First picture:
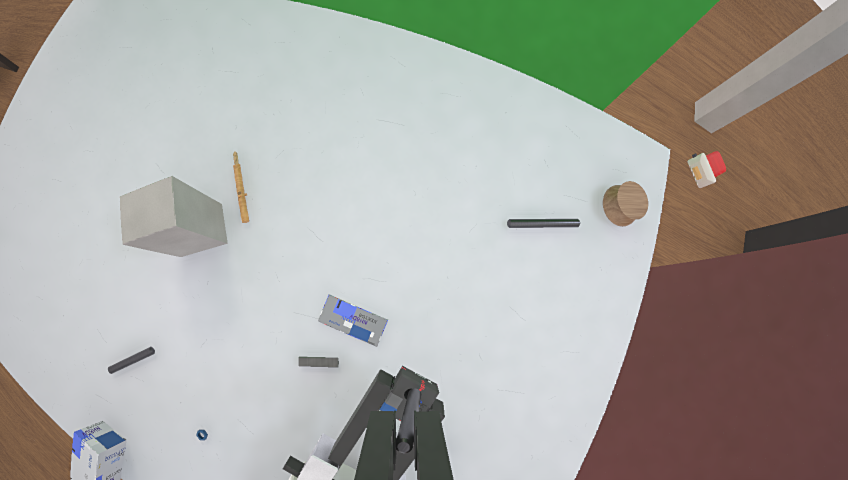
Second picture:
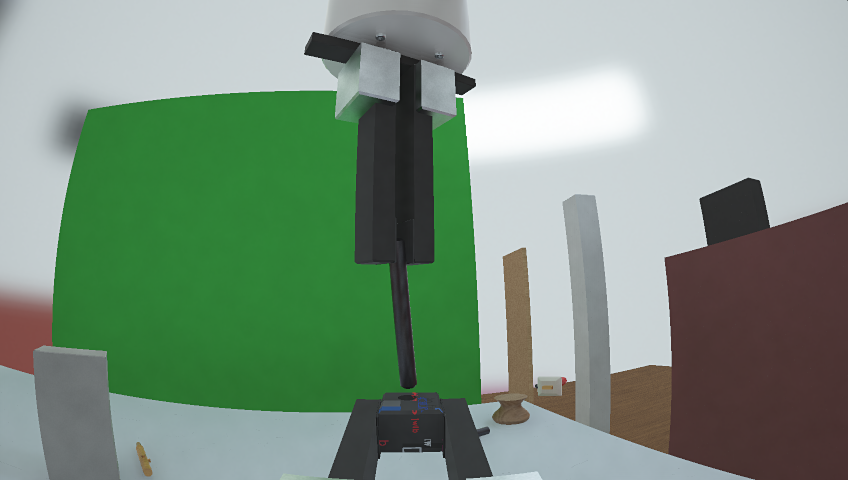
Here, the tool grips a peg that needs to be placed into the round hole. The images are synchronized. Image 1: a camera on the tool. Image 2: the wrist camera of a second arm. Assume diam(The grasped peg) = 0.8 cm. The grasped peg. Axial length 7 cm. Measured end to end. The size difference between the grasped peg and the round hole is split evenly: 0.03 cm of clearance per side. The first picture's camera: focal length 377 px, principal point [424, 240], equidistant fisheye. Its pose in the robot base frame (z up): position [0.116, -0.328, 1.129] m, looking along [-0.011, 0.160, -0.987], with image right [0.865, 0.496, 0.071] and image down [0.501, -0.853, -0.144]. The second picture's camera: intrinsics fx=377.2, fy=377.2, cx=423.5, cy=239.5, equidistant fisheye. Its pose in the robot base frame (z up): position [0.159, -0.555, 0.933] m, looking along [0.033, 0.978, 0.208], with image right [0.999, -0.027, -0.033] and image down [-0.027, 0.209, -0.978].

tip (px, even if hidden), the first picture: [414, 393]
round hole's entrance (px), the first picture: [410, 395]
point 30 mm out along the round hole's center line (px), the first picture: [411, 413]
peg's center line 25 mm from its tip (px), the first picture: [411, 409]
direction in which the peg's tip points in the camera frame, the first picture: [0.05, 0.05, 1.00]
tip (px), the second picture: [408, 387]
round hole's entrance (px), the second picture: [407, 397]
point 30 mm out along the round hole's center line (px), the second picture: [406, 335]
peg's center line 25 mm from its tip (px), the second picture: [404, 336]
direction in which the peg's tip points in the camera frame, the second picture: [0.08, 0.99, -0.07]
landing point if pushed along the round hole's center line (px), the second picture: [409, 395]
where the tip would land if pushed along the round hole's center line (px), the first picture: [414, 391]

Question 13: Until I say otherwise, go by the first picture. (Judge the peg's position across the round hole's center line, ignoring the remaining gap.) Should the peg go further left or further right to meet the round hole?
left

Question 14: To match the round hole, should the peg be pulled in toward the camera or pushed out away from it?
Pushed out

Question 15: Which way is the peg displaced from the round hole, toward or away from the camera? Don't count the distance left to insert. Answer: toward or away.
toward

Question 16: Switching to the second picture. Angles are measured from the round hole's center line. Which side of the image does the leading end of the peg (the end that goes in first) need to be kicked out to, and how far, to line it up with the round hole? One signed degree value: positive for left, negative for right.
4.3°

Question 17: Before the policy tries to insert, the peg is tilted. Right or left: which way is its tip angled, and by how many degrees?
Right, 4.3 degrees

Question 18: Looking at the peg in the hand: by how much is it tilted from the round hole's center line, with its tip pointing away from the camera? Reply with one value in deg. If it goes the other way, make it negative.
+2.6
